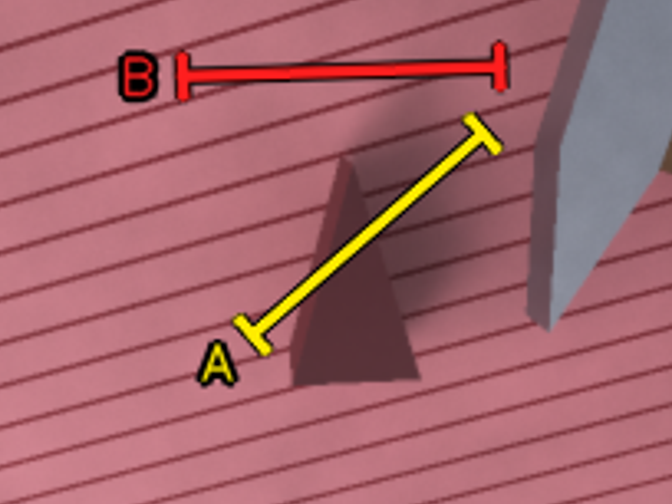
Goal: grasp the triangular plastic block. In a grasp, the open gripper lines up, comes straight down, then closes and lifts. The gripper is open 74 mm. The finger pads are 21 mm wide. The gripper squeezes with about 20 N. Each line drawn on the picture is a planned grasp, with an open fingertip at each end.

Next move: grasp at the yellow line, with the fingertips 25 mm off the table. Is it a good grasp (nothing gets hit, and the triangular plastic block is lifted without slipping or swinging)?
Yes.
